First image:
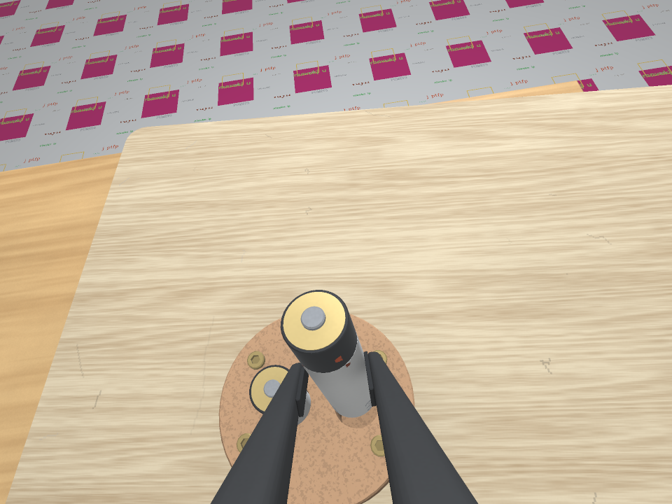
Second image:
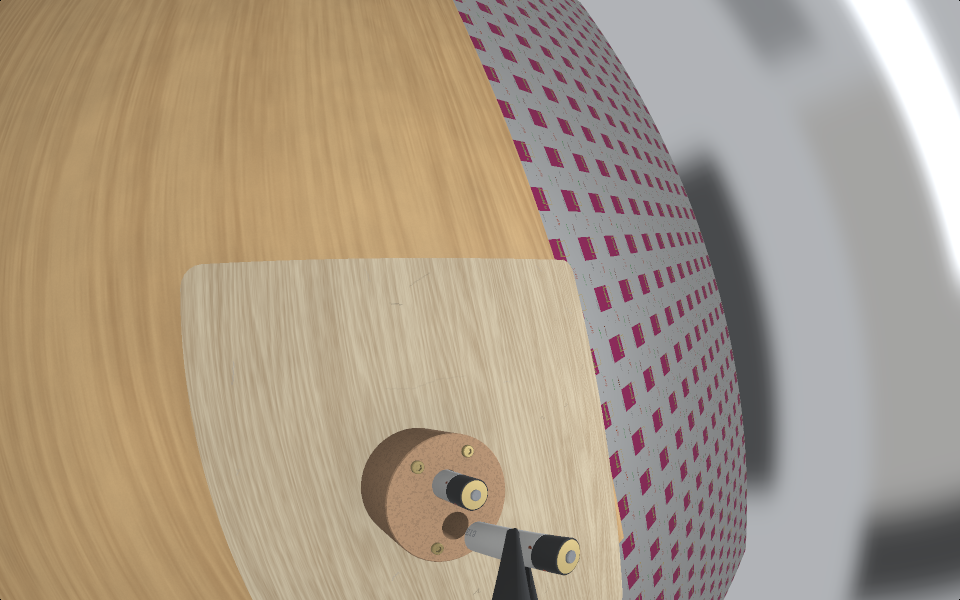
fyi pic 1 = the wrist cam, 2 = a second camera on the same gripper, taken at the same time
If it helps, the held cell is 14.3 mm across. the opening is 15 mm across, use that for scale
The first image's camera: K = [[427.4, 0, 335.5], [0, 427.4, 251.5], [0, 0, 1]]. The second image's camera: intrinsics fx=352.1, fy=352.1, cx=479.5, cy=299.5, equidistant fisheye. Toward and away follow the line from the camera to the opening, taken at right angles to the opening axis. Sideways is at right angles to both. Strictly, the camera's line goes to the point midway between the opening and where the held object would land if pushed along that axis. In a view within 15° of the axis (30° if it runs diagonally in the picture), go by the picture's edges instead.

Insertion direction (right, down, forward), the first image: [0.10, 0.49, 0.86]
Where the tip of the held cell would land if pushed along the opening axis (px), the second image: (455, 525)
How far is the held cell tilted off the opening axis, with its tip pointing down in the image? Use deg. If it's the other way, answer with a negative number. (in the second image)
+7
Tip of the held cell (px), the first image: (352, 392)
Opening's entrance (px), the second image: (455, 525)
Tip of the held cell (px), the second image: (476, 536)
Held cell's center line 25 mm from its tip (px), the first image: (337, 363)
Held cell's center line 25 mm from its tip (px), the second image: (517, 546)
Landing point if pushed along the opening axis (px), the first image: (356, 403)
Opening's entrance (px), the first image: (356, 404)
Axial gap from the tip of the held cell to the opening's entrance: 17.4 mm
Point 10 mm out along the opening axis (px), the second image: (467, 531)
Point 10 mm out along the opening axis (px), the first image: (354, 398)
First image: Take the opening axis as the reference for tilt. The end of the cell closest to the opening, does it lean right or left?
It leans right.
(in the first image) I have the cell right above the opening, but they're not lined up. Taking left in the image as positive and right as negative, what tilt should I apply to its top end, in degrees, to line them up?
-5°
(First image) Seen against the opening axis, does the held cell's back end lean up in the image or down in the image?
Up
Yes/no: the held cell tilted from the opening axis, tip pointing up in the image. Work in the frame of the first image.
No
